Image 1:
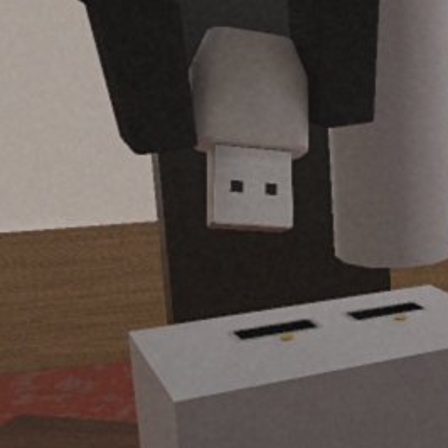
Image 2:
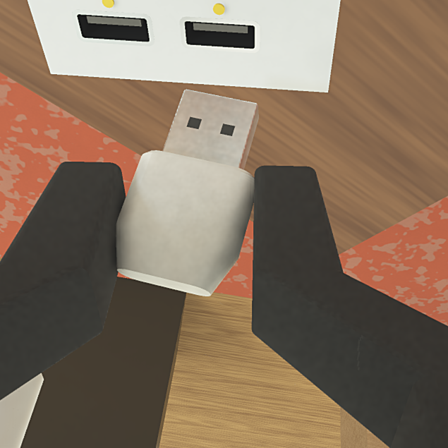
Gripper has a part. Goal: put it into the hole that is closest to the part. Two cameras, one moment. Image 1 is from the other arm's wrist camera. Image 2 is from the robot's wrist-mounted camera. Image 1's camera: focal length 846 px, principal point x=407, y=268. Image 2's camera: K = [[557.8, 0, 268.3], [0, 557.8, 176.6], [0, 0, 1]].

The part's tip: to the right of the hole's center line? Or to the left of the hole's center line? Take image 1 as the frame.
left
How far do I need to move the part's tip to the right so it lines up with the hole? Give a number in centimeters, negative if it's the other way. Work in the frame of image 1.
0.3
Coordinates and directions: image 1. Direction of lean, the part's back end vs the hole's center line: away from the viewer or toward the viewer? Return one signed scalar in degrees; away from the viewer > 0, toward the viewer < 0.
20.5
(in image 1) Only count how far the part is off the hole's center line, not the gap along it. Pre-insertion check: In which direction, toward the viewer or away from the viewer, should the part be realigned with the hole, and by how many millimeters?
Toward the viewer, 1 mm
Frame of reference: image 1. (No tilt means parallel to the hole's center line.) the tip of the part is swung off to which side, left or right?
left
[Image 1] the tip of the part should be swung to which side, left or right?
right
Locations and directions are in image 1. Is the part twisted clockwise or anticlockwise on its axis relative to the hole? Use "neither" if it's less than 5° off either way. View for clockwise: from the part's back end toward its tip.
neither
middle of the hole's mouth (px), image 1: x=275, y=329
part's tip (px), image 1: x=249, y=227
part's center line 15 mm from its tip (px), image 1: x=249, y=131
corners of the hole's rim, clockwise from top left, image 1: x=232, y=331, x=307, y=319, x=318, y=327, x=241, y=340
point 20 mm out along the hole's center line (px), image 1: x=267, y=201
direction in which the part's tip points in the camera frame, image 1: [0.02, 0.99, -0.13]
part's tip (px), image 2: x=222, y=103
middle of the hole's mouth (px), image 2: x=220, y=35
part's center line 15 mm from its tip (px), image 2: x=195, y=187
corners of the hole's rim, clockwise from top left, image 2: x=184, y=20, x=255, y=25, x=254, y=49, x=186, y=44
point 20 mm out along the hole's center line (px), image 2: x=203, y=108
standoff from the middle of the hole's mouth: 1.6 cm
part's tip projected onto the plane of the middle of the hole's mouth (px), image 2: x=233, y=46
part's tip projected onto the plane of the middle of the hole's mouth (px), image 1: x=256, y=328
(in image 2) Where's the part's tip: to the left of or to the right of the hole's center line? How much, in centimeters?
0.3 cm right
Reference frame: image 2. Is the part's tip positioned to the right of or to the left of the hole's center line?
right
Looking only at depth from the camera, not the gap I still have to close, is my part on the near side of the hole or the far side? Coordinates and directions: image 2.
It's on the far side.
